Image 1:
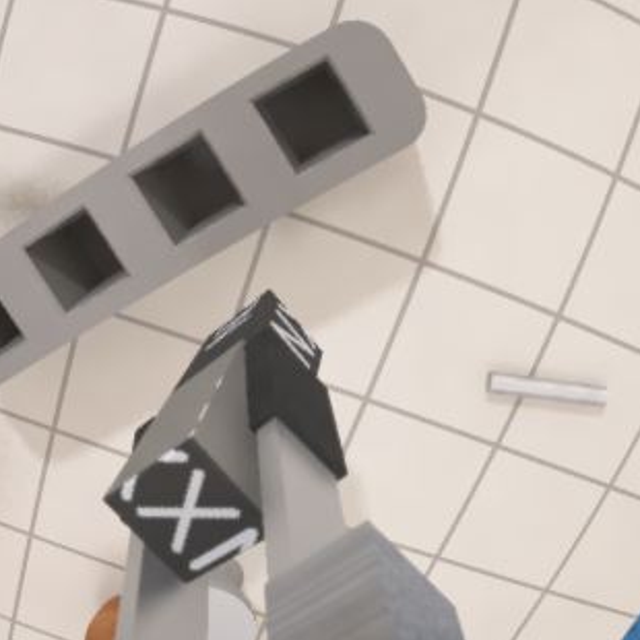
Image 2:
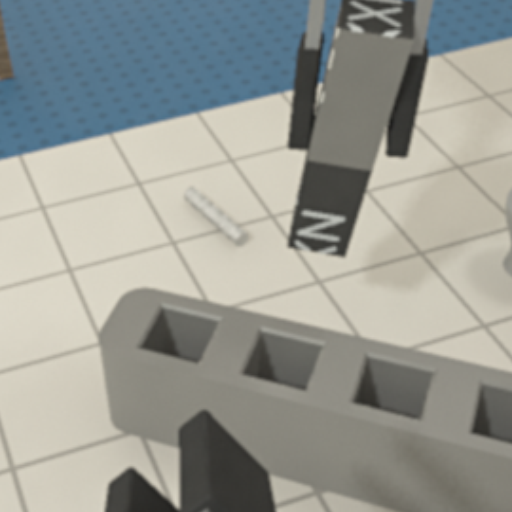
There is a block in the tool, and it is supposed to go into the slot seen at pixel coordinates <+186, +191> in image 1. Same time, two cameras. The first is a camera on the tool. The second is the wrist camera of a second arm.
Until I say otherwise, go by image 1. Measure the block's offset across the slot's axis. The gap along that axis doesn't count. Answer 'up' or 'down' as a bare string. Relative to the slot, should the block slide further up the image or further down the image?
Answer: up
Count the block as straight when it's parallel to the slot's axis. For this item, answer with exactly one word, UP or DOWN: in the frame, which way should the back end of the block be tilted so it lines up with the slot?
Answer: UP
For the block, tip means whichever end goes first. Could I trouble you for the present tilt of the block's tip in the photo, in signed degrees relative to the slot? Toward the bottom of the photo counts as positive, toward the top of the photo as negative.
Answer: -3°
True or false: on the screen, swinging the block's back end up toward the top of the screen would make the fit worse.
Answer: False
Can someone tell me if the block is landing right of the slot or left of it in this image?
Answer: It's landing right of it.
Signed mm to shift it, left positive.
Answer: 21.0 mm
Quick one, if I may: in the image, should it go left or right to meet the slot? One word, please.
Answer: left
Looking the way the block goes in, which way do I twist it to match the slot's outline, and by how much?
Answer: Clockwise, 10°
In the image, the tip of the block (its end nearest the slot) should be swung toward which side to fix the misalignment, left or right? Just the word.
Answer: left
